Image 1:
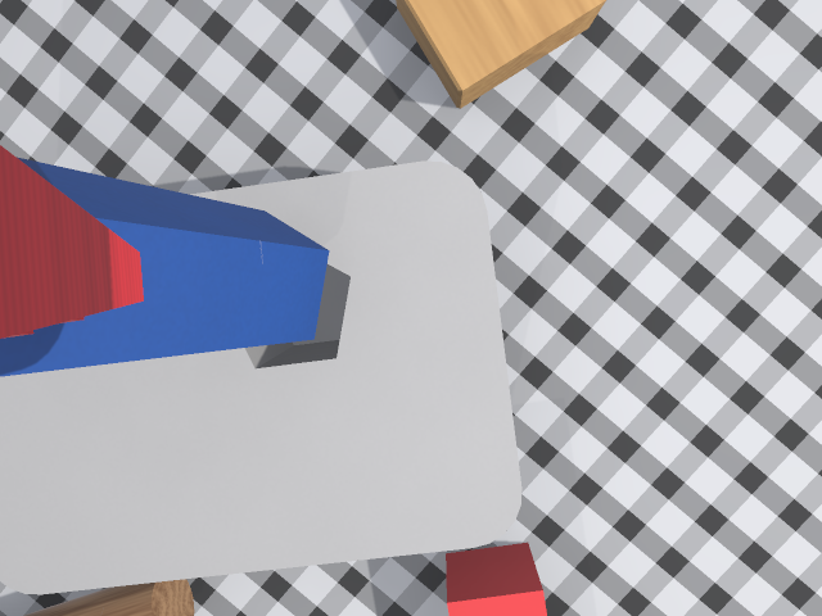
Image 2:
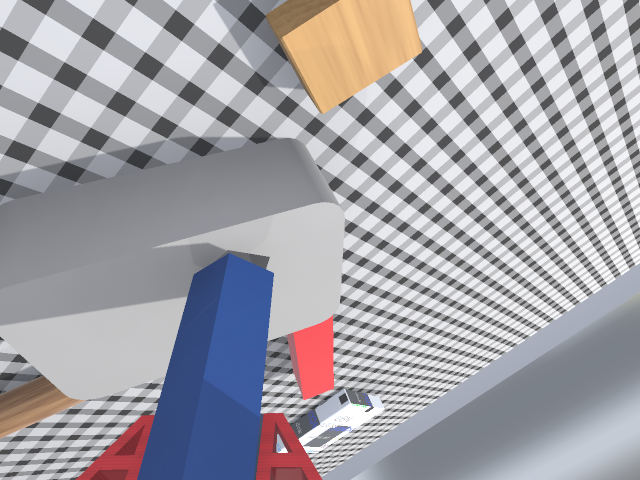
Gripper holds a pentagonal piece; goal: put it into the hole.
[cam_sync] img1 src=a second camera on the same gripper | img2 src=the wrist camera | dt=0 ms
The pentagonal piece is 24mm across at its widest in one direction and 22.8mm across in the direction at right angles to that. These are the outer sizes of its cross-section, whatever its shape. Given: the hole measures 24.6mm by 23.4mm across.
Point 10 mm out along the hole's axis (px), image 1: (271, 312)
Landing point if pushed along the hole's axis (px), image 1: (283, 282)
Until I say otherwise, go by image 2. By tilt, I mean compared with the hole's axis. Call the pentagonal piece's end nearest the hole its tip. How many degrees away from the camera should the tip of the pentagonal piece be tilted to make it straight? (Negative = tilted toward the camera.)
-7.5°
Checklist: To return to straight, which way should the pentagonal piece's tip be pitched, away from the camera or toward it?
The tip should be pitched 7.5° toward the camera.
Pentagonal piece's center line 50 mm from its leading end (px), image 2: (206, 448)
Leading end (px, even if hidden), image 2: (236, 279)
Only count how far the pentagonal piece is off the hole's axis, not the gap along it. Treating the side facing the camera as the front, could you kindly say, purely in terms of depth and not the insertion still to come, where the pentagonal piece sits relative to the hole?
In front of it
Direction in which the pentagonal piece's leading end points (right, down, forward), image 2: [-0.01, -0.67, 0.74]
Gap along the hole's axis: 5.2 mm
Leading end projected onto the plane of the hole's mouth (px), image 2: (232, 266)
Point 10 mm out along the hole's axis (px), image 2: (242, 300)
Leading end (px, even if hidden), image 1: (275, 283)
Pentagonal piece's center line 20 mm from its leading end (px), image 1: (186, 280)
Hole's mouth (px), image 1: (287, 307)
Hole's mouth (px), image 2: (234, 275)
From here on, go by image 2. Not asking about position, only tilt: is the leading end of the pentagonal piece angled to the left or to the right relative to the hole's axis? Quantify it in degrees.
Right, 20.3°
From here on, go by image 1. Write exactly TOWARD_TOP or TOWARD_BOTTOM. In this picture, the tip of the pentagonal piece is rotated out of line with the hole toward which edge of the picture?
TOWARD_BOTTOM
